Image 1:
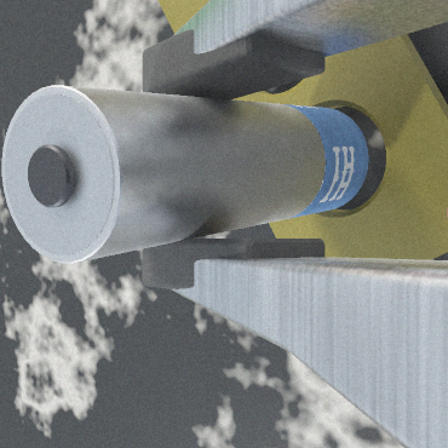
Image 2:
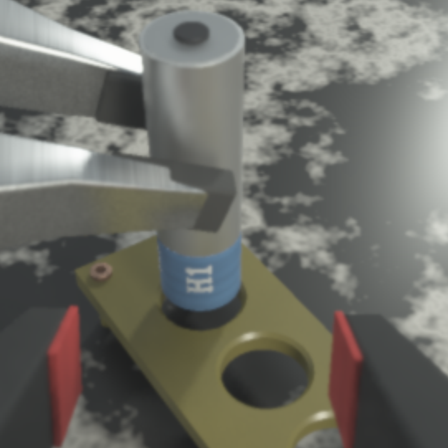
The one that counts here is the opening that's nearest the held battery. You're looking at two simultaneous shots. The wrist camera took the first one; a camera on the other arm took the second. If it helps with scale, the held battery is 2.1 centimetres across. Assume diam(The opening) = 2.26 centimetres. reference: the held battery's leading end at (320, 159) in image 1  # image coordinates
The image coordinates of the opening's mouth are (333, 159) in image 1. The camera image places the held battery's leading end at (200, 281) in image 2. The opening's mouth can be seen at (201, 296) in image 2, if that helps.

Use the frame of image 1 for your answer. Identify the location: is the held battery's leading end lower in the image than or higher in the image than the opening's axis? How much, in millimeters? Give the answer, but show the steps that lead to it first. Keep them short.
Tip at (320, 159), opening at (333, 159)
Gap along the axis ≈ 5.6 mm
Pushed straight in, it lands at (332, 159)
Its miss has a component of 0.5 px toward the top of the picture
Scale that way ≈ 4.74 px/mm
Offset = 0.5 / 4.74 = 0.1 mm
Final answer: 0.1 mm higher
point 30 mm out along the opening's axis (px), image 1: (258, 164)
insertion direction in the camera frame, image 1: [0.58, -0.13, 0.81]
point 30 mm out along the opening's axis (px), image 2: (197, 211)
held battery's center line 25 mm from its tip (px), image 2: (198, 210)
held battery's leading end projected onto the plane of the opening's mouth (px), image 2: (201, 296)
